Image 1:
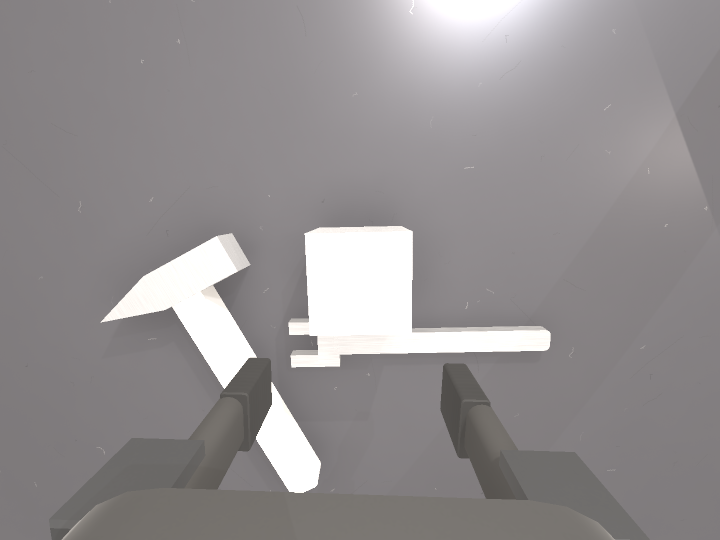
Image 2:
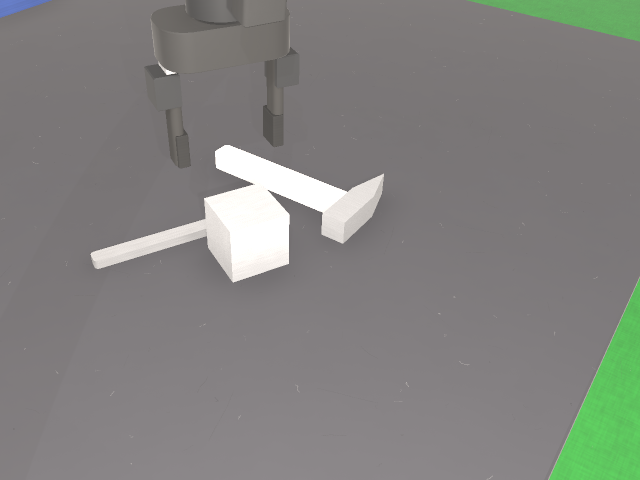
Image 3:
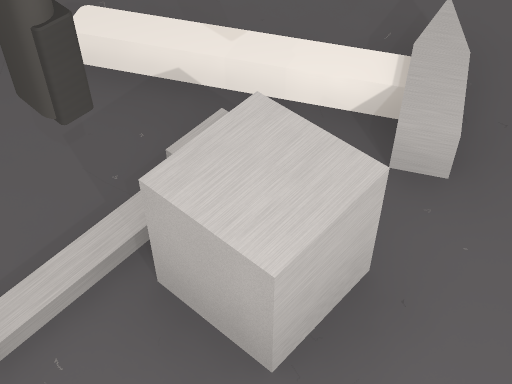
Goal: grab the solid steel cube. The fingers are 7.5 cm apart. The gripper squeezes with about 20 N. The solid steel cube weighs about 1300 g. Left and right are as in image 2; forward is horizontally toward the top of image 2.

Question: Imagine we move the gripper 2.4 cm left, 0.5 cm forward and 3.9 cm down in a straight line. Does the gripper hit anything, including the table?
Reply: No.
